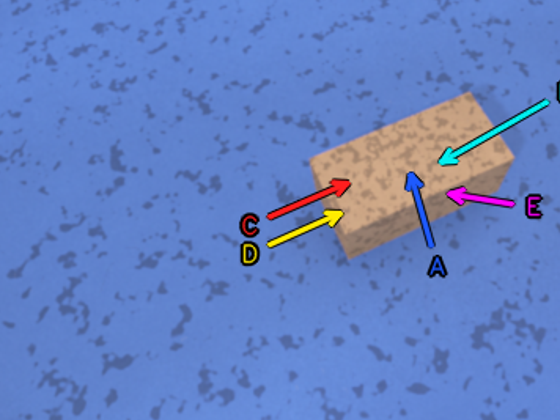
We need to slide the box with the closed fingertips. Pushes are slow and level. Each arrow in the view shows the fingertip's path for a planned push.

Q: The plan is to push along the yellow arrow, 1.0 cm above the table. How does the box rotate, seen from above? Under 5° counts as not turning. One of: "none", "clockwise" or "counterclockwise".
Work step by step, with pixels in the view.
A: The push goes from (269, 244) to (340, 213).
In the view, it goes mostly right.
The center of mass is at (409, 175). Projected to the push's height, it's at (408, 183).
The push's line passes through the center of mass.
Pushing right, through the center of mass, slides it with almost no turn.
Answer: none
